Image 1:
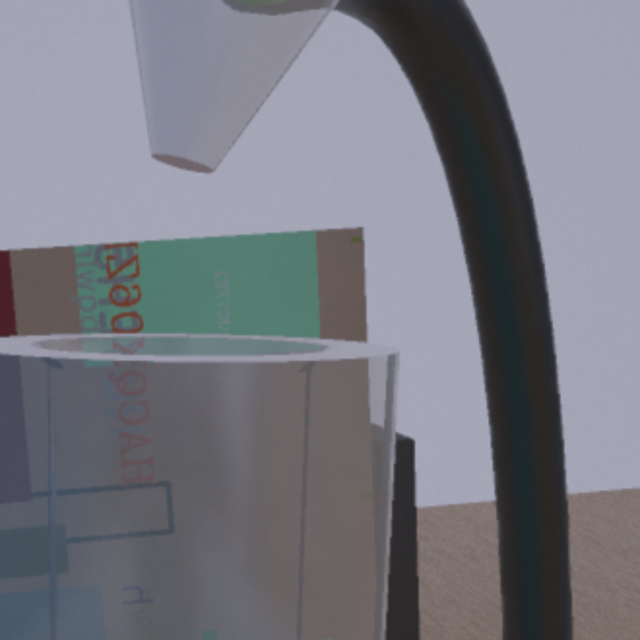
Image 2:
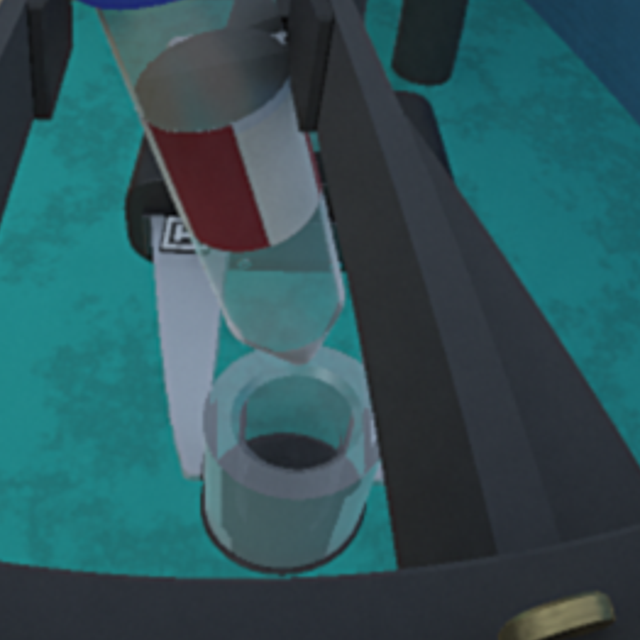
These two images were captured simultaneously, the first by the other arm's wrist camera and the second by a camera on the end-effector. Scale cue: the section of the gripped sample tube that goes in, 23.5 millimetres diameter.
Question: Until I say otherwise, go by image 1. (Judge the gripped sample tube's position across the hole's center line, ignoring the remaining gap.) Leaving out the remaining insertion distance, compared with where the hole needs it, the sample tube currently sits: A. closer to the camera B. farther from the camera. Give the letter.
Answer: A

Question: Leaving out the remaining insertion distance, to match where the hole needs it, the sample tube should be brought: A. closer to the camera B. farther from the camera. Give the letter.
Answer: B

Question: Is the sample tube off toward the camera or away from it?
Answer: toward

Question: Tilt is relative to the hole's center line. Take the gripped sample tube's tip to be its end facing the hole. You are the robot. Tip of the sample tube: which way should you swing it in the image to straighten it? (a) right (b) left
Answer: a

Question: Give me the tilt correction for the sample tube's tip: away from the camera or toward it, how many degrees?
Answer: Away from the camera, 4°

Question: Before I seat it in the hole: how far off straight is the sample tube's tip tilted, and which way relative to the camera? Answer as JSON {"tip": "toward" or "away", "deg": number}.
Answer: {"tip": "toward", "deg": 4}
